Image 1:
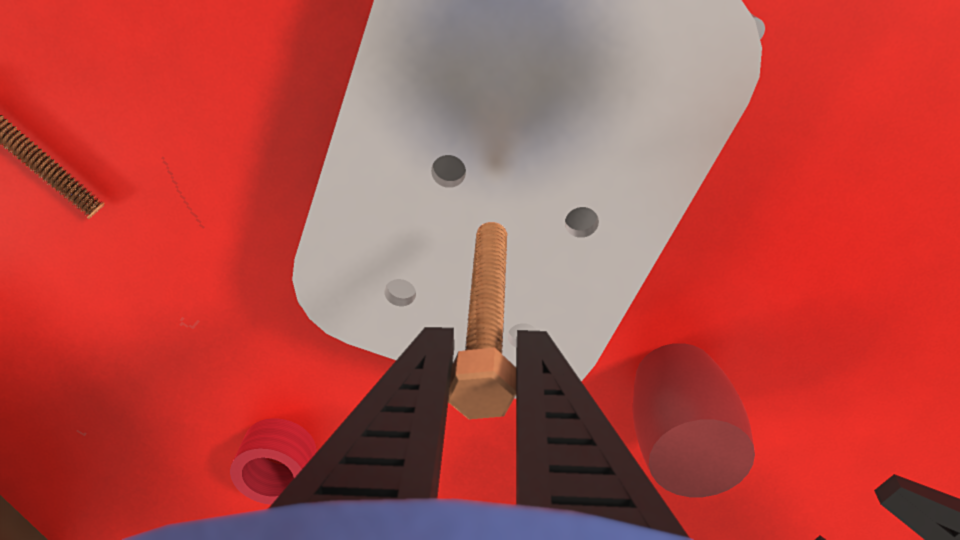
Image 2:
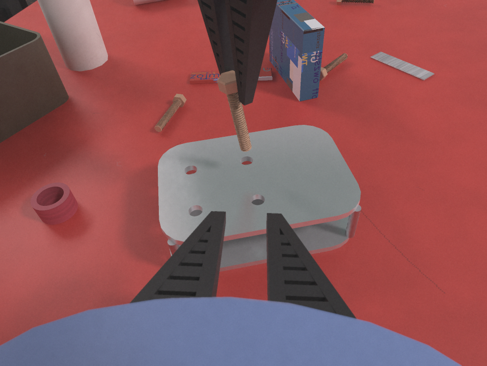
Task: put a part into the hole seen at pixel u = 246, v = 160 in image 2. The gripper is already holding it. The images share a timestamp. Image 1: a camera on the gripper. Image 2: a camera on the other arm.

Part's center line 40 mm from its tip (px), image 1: (481, 386)
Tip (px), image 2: (246, 147)
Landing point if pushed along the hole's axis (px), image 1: (494, 195)
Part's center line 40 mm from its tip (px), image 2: (230, 81)
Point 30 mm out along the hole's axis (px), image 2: (243, 116)

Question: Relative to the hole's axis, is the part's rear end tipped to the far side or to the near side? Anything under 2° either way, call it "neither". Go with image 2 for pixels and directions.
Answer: Near side

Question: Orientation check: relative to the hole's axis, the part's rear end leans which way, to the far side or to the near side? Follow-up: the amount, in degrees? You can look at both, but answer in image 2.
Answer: Near side, 3°
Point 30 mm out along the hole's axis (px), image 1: (435, 235)

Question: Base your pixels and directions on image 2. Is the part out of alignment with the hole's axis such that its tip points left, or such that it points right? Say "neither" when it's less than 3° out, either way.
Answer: Right

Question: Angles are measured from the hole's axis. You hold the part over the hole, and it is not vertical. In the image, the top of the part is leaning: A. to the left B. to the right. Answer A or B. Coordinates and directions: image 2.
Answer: A
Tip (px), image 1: (491, 233)

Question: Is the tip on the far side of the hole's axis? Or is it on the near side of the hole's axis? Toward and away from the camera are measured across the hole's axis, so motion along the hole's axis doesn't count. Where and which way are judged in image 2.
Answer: Near side

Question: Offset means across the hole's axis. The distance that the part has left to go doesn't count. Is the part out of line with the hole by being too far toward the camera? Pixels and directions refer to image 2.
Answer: Yes
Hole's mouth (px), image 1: (448, 171)
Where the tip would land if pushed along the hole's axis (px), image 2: (247, 173)
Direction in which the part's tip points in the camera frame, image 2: [0.18, 0.64, 0.74]

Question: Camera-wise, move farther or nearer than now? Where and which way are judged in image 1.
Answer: Nearer

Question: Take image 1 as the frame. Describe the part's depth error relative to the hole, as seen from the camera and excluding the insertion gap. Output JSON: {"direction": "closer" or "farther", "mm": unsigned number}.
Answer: {"direction": "farther", "mm": 3.9}
